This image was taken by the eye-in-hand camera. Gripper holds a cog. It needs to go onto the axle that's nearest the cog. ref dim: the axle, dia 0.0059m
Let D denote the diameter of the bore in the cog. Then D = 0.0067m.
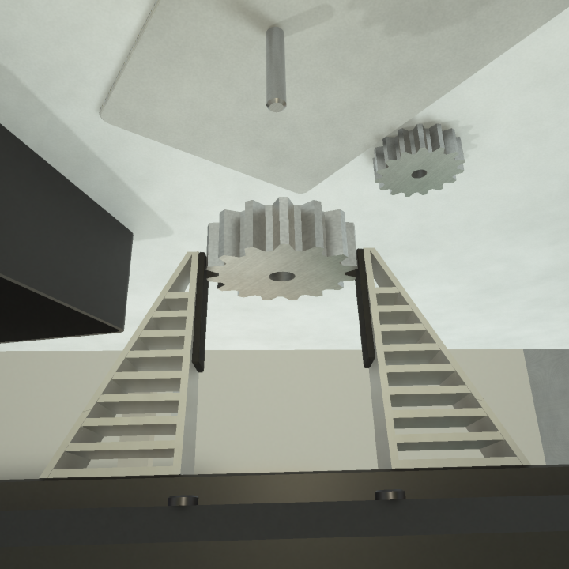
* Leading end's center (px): (281, 234)
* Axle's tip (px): (276, 107)
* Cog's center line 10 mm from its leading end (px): (281, 270)
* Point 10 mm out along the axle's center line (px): (277, 136)
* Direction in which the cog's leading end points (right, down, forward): [-0.02, -0.94, 0.35]
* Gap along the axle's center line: 41 mm
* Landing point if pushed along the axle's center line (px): (278, 106)

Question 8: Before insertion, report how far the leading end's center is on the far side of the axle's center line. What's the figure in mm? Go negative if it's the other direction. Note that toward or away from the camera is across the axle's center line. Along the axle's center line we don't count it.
0

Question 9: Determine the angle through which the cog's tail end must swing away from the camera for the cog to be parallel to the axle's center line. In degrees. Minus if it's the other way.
0

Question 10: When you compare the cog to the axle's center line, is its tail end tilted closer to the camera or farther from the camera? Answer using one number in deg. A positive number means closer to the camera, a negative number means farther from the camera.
0
